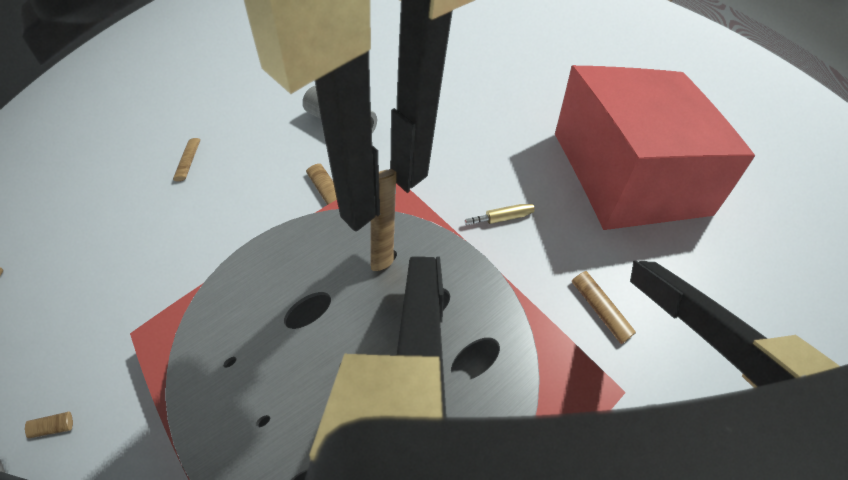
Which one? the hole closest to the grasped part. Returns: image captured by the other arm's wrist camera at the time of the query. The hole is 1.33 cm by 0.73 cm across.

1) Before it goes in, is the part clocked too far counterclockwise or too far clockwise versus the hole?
counterclockwise
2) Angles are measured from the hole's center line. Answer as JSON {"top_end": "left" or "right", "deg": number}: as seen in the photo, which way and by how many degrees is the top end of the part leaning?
{"top_end": "right", "deg": 8}
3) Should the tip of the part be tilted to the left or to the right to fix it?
The tip should be tilted to the right.
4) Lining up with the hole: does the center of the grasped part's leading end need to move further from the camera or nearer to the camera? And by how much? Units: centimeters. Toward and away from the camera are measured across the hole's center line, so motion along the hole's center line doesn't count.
further, 0.39 cm
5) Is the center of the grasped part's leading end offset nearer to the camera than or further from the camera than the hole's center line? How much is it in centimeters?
nearer, 0.39 cm
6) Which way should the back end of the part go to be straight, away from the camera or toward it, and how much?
Toward the camera, 16 degrees.
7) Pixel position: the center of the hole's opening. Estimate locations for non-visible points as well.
(383, 259)
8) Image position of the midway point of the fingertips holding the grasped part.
(385, 196)
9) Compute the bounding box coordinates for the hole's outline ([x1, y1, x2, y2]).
[370, 249, 396, 269]
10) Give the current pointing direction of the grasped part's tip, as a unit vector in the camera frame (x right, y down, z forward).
[-0.07, 0.79, 0.60]
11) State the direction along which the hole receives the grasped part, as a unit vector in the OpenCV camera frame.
[0.01, 0.58, 0.82]
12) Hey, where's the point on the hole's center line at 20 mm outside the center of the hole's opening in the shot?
(379, 231)
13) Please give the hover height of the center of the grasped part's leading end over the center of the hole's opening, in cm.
0.16 cm
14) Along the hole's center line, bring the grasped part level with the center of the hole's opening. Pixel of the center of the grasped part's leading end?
(382, 267)
